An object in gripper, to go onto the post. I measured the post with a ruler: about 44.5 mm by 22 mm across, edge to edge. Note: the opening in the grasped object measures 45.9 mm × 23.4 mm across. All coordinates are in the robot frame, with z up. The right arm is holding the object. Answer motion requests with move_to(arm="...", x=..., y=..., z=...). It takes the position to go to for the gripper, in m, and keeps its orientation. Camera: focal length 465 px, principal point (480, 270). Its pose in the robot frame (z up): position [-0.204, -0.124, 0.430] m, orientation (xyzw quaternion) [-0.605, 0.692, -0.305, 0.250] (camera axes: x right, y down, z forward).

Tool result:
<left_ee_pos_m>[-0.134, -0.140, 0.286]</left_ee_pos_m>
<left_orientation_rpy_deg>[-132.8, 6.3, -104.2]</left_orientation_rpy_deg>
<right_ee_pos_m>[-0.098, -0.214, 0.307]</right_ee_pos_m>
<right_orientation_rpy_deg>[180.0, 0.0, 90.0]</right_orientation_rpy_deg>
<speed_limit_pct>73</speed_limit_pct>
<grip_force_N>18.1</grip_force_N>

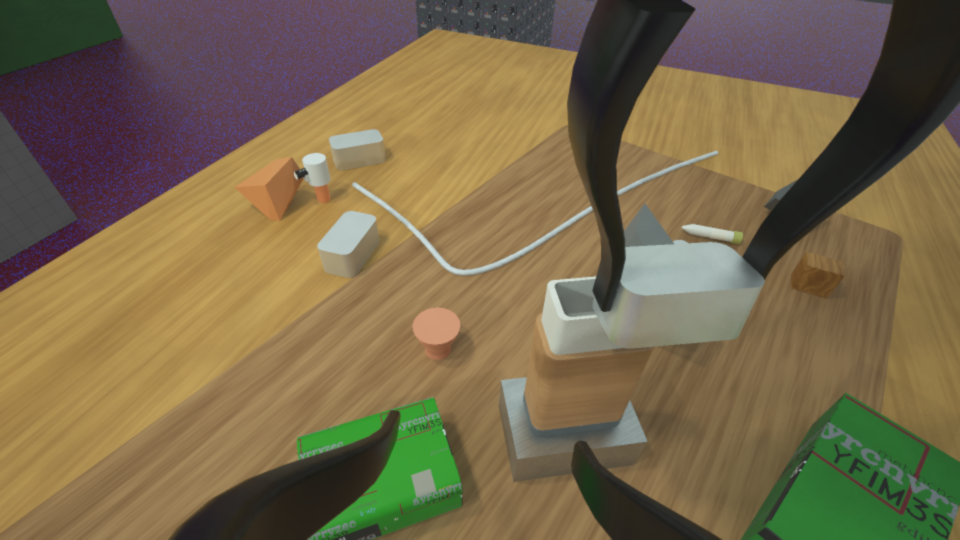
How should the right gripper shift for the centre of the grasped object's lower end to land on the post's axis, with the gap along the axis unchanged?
move_to(arm="right", x=-0.081, y=-0.197, z=0.307)
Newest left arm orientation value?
[-132.8, 6.3, -104.2]
